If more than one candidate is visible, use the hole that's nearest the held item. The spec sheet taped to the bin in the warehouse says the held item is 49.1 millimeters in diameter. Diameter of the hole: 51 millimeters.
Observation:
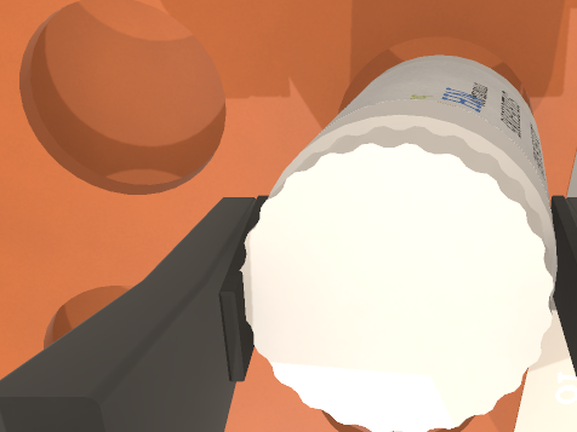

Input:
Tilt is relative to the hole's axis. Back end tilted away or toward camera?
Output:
toward
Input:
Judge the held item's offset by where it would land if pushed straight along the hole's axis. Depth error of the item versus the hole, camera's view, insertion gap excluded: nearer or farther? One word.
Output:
farther
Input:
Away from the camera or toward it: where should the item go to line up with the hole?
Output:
Toward it
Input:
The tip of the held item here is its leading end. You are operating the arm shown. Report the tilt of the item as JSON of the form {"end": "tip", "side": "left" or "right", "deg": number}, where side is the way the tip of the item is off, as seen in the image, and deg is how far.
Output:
{"end": "tip", "side": "right", "deg": 6}
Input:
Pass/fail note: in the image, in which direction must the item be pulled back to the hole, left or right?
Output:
Left
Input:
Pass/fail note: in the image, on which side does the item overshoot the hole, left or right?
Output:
Right
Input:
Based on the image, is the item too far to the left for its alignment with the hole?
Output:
No
